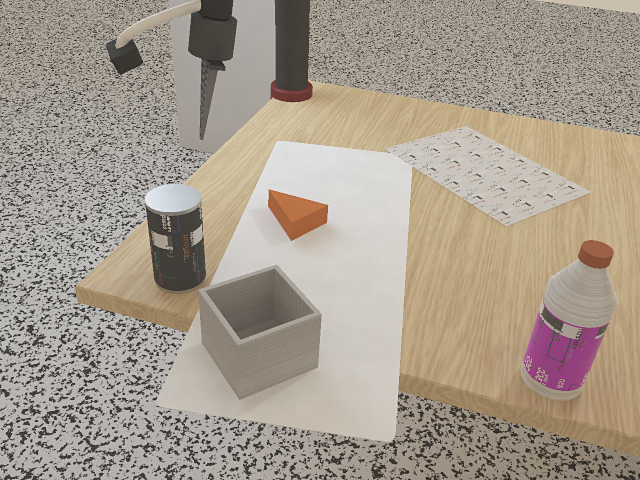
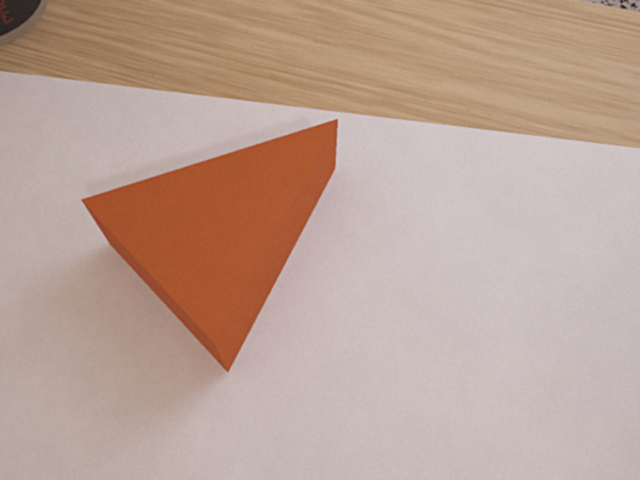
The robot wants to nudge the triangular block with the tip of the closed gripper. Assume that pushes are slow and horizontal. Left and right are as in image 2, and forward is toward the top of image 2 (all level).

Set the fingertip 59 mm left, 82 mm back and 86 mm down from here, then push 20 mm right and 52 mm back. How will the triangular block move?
It slides, and turns clockwise by about 35° (seen from above).
